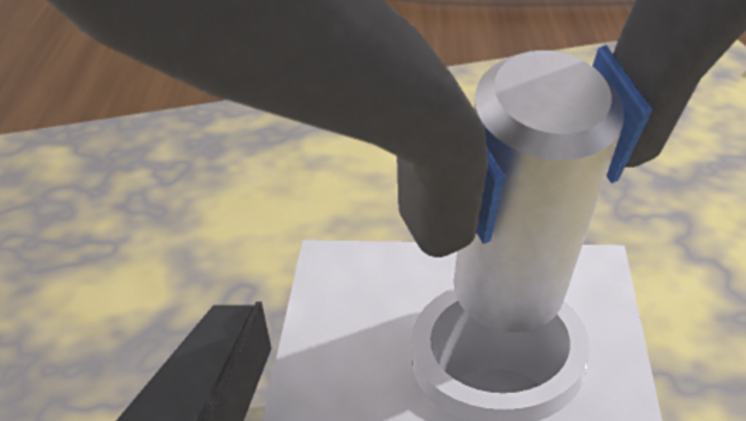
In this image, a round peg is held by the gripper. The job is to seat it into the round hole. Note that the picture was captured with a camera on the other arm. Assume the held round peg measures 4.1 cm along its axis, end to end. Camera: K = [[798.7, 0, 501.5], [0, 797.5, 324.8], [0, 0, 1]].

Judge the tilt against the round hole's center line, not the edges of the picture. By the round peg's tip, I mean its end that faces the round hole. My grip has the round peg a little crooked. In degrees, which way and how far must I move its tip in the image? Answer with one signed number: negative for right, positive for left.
-5°

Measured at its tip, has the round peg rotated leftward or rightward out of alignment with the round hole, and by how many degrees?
Leftward, 5°

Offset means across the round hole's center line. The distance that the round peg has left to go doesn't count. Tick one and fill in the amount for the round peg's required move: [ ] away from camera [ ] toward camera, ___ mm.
Toward camera, 5.3 mm

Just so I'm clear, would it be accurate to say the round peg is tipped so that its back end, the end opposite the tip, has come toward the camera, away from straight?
Yes

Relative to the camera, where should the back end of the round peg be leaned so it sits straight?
Away from the camera

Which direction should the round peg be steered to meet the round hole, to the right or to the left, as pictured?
It should be steered to the left.
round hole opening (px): (500, 339)
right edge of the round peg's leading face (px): (550, 296)
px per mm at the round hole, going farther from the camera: 4.6
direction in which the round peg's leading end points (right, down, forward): [-0.12, 0.52, 0.84]
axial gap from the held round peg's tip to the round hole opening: 5.4 mm
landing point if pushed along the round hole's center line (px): (506, 315)
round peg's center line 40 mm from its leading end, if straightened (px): (525, 51)
